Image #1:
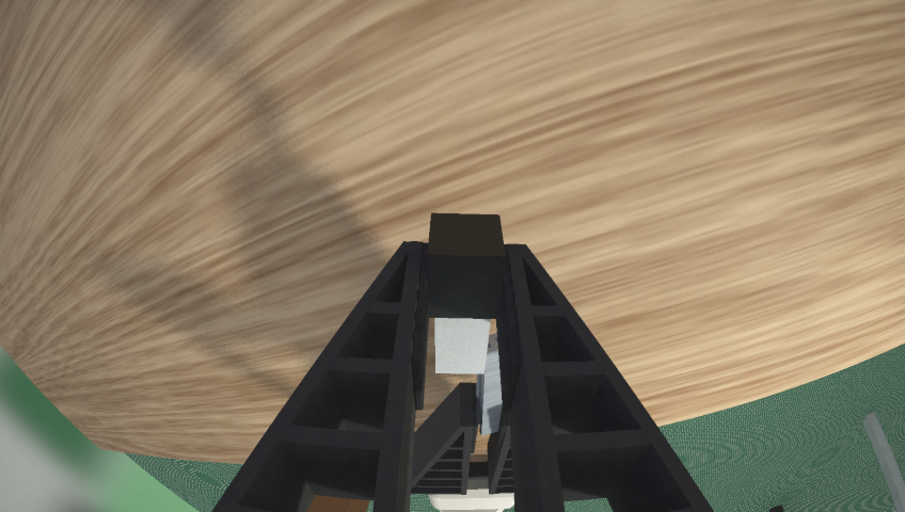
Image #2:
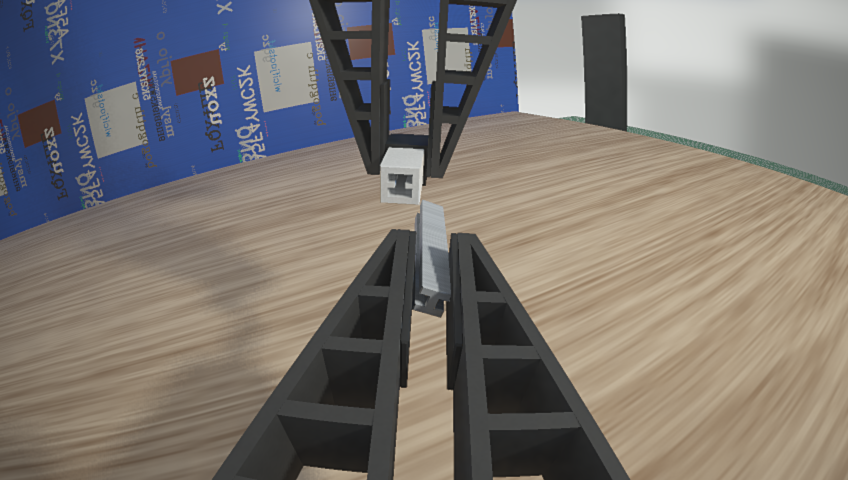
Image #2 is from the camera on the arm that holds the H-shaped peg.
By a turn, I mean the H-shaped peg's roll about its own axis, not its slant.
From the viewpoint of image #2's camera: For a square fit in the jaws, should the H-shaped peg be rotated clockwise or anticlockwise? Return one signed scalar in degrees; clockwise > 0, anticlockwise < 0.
-17
